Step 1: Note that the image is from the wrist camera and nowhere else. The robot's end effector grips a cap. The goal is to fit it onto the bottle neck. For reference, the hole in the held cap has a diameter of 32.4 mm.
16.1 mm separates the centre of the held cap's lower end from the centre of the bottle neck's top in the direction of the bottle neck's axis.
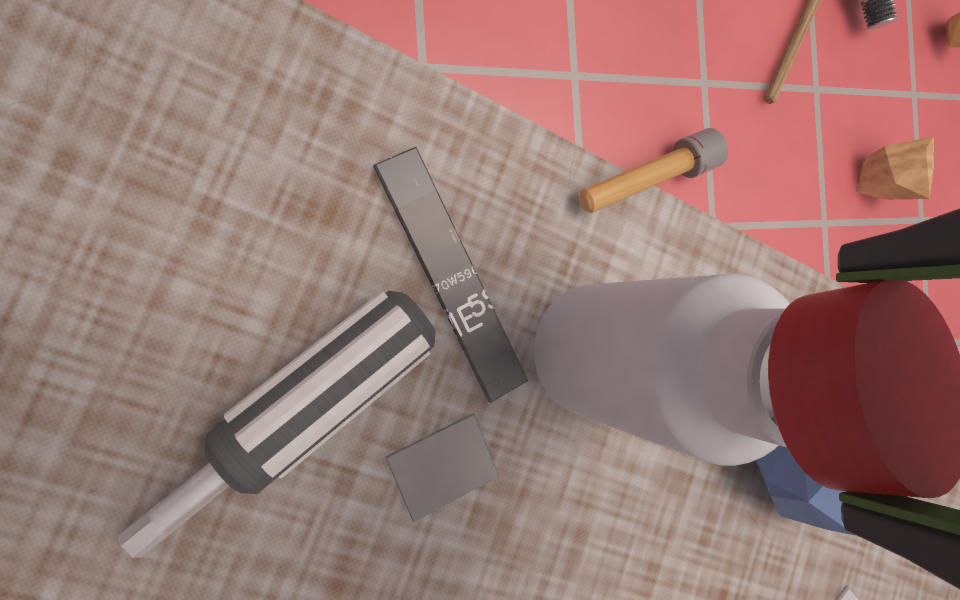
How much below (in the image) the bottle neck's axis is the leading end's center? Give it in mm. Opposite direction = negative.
1

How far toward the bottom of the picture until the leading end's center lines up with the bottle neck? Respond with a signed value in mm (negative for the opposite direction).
-1

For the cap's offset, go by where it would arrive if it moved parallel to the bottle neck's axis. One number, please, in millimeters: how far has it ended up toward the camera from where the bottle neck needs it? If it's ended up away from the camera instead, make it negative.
+11 mm

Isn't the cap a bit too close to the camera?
Yes

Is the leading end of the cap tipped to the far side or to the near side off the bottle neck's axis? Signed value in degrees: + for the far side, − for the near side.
-11

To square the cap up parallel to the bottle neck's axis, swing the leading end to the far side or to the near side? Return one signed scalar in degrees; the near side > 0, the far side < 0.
-11

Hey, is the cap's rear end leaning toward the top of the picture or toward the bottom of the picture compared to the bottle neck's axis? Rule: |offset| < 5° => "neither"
Up

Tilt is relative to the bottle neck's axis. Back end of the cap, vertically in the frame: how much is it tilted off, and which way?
12°, up
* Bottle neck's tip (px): [806, 379]
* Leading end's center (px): [828, 389]
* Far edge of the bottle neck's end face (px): [857, 386]
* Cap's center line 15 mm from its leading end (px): [915, 384]
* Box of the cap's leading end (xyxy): [767, 295, 882, 490]
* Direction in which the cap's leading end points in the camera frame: [-0.50, 0.18, 0.85]
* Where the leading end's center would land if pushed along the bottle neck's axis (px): [765, 379]
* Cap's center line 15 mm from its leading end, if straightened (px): [904, 400]
